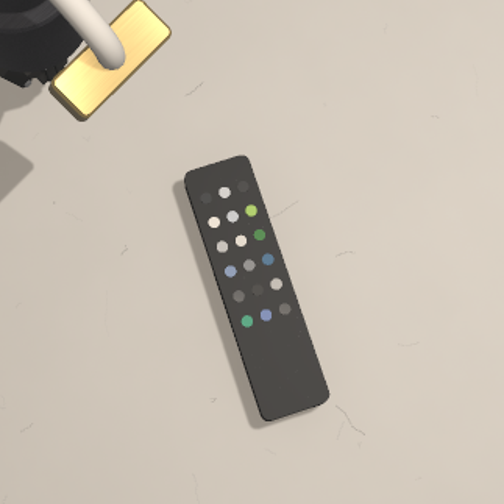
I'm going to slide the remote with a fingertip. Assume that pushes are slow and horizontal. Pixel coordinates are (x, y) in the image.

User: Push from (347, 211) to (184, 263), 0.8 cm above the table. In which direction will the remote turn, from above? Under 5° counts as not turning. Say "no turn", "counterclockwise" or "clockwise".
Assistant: counterclockwise

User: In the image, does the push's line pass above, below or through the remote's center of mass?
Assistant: Above it

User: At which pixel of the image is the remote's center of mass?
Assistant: (254, 286)
